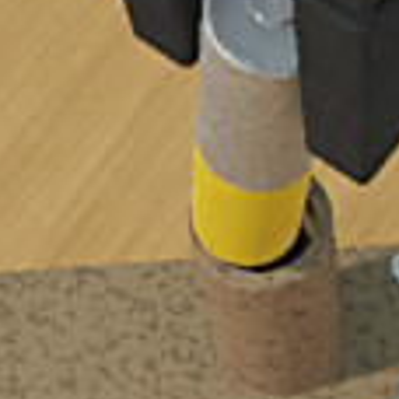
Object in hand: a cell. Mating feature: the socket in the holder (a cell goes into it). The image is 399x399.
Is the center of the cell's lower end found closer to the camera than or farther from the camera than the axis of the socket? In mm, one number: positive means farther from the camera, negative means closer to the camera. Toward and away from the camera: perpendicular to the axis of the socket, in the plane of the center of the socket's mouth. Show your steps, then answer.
Tip at (245, 216), socket at (260, 221)
Gap along the axis ≈ 7.0 mm
Pushed straight in, it lands at (250, 236)
Its miss has a component of 13.2 px closer to the camera
Scale that way ≈ 6.75 px/mm
Offset = 13.2 / 6.75 = 2.0 mm
Final answer: -2.0
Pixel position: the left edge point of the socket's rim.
(206, 231)
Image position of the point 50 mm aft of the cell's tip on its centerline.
(275, 10)
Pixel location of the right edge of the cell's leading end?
(298, 209)
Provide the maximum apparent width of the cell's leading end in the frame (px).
108 px
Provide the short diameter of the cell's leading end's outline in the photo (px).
98 px
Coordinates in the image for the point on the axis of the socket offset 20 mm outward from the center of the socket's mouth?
(249, 158)
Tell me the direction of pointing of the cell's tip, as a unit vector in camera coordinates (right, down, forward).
[-0.15, 0.30, 0.94]
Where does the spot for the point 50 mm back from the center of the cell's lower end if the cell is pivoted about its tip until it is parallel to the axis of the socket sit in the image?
(203, 17)
